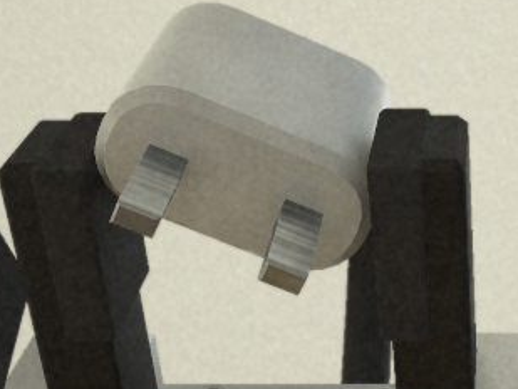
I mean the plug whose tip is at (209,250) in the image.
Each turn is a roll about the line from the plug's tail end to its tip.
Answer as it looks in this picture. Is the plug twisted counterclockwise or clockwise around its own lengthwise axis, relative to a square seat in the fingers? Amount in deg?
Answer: 27° clockwise
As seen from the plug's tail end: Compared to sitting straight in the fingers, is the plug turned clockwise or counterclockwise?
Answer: Counterclockwise
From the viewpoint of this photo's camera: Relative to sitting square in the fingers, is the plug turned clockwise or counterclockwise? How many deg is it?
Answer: 27° clockwise
